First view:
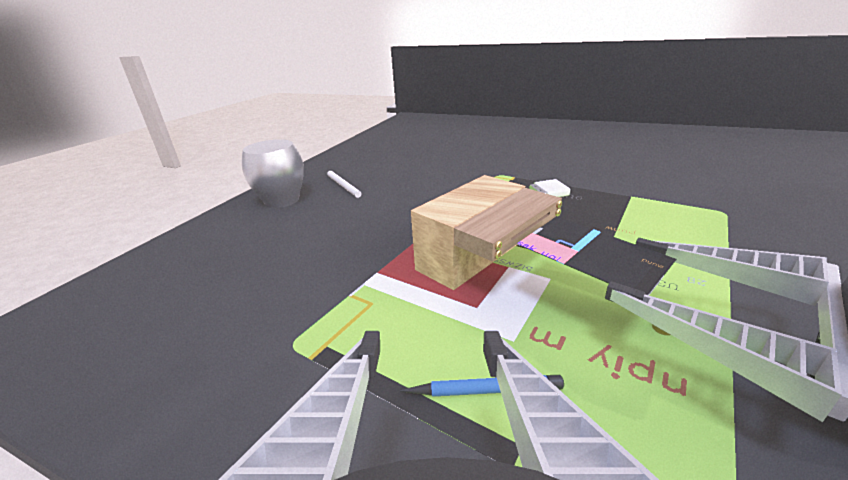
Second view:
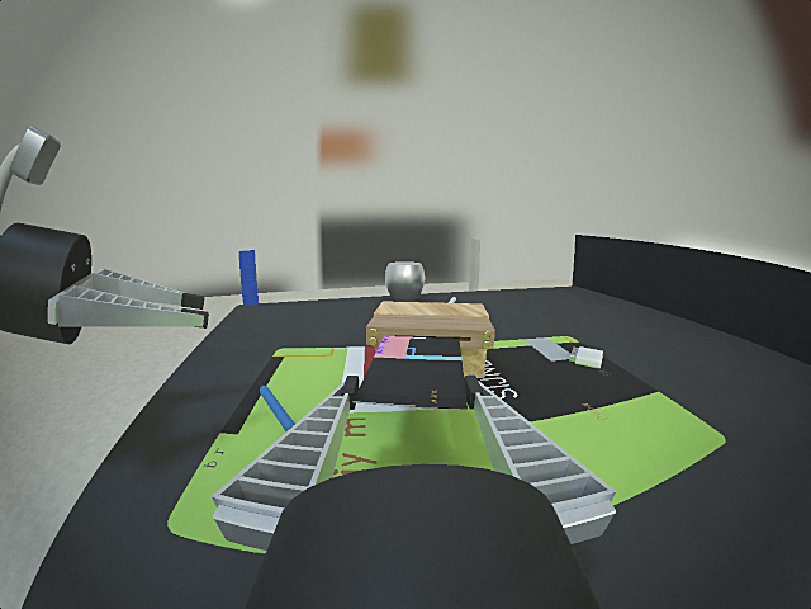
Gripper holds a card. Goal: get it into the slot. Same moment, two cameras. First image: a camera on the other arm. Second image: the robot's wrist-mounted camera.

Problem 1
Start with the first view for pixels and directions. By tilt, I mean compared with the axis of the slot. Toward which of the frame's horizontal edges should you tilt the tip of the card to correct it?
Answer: Toward the bottom edge
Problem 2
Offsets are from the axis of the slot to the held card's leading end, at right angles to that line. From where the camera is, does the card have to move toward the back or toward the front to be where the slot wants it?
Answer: back
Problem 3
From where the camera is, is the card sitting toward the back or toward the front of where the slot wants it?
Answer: front
